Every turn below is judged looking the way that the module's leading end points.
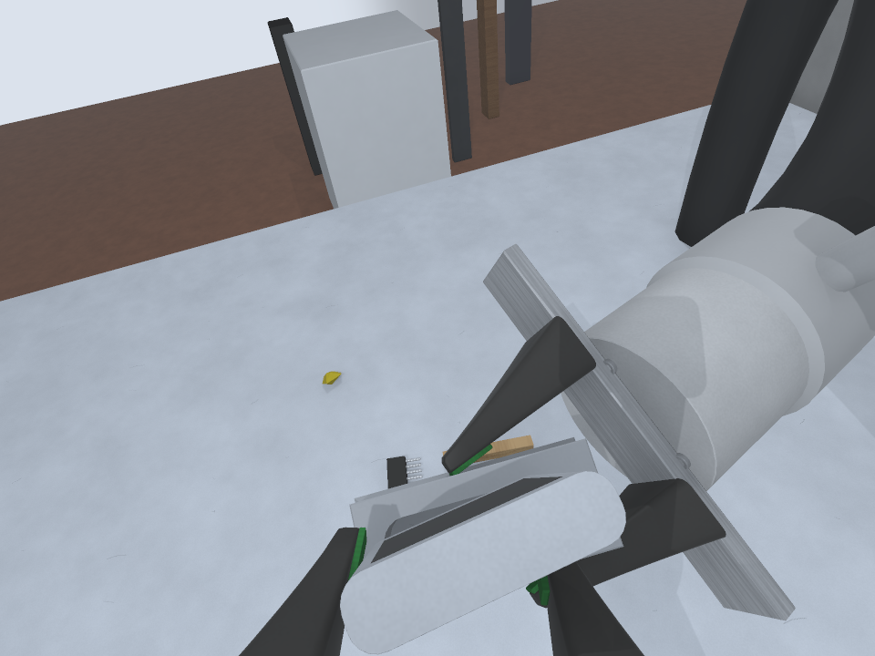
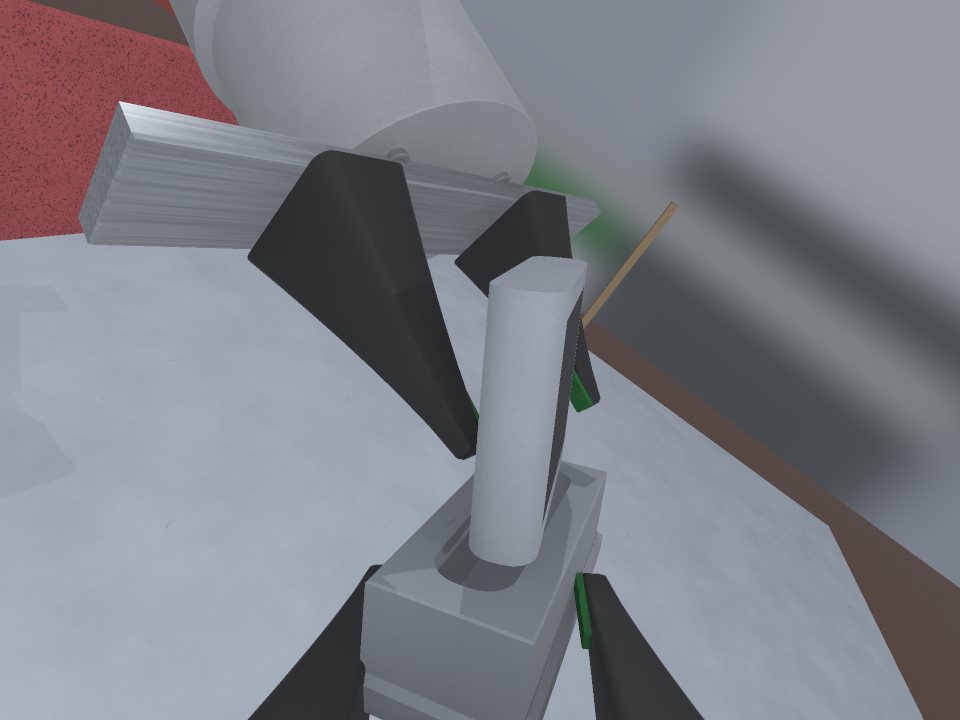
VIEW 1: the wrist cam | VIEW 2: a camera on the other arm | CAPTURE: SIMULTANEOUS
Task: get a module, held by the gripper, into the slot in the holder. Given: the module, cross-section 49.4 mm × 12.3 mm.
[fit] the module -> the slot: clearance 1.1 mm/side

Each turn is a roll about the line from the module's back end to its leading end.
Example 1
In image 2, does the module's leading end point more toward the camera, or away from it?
away
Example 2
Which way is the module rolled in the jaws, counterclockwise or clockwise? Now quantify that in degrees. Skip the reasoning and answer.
25° counterclockwise
